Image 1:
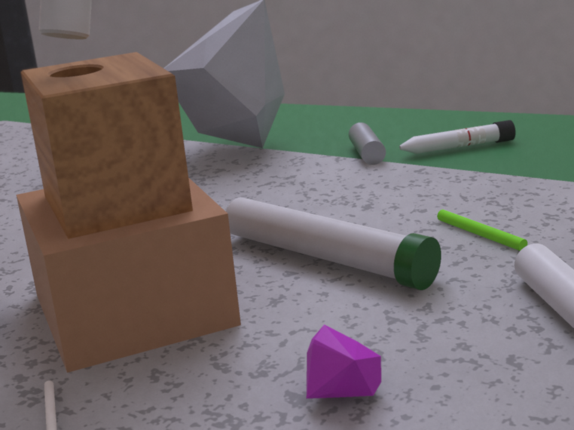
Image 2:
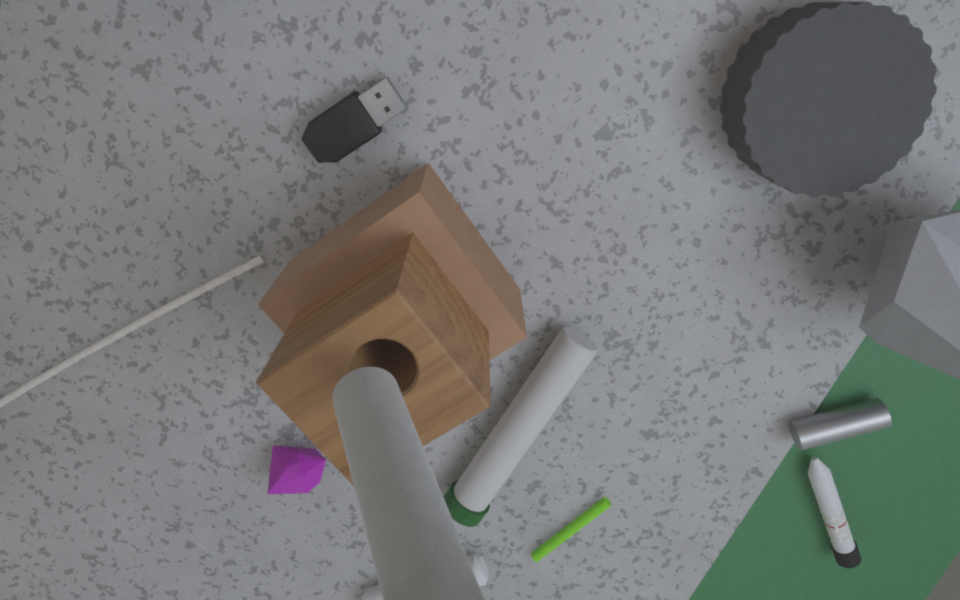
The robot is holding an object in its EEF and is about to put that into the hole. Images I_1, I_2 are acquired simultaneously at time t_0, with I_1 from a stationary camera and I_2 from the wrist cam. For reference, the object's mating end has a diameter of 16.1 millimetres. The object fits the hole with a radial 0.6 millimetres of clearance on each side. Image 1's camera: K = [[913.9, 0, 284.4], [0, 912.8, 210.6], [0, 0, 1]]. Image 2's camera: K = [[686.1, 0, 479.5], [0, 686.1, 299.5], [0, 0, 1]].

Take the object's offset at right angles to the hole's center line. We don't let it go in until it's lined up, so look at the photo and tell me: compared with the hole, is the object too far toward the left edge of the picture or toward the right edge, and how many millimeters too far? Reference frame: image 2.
Toward the left edge, 3.0 mm
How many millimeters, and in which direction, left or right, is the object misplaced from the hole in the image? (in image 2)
3.0 mm, left
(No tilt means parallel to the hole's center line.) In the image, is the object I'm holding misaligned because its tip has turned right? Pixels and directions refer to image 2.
No
